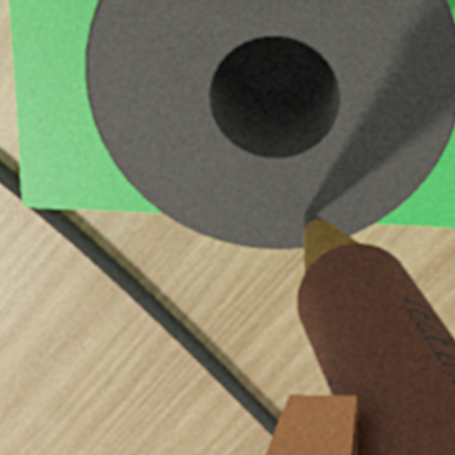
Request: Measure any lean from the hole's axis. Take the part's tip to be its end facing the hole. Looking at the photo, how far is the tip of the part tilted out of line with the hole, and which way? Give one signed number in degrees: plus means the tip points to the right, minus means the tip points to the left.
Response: -8°

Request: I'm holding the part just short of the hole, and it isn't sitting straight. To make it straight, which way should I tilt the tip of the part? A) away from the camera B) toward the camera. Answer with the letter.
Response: B

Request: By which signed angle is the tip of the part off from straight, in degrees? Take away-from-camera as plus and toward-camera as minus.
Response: +9°

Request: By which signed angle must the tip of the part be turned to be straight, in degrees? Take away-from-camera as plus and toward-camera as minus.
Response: -9°

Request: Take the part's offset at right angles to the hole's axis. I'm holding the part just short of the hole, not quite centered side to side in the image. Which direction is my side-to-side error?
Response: Rightward.

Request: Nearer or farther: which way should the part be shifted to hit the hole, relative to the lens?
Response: Nearer

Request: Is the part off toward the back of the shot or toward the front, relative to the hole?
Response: Toward the back

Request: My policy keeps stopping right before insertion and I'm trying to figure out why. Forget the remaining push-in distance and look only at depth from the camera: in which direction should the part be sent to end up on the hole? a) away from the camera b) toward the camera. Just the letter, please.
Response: b
